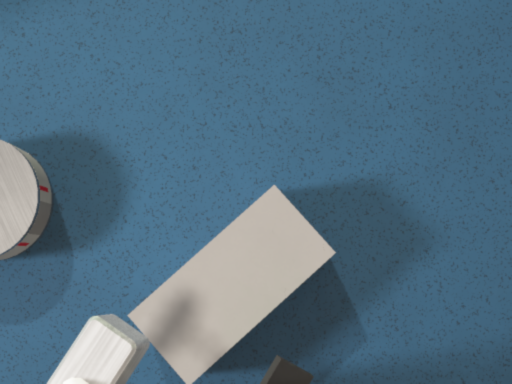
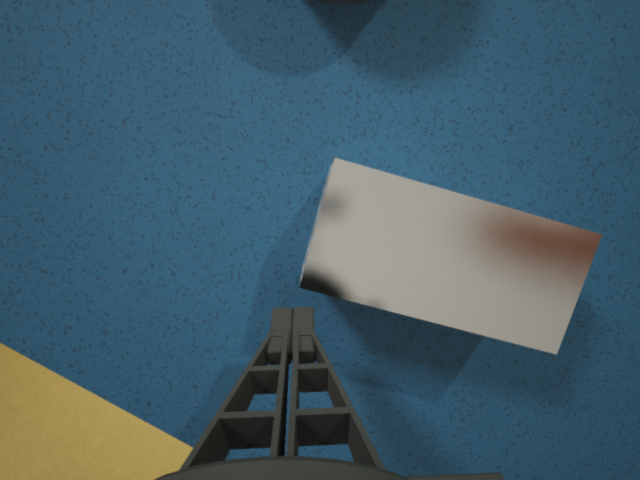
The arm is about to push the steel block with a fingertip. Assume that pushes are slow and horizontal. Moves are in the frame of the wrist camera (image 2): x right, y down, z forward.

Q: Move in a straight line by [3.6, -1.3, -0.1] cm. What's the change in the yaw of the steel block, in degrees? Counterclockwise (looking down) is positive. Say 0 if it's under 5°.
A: -10

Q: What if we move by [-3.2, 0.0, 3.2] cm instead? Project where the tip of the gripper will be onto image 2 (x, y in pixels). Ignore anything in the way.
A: [243, 299]

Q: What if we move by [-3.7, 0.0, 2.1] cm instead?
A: [229, 303]
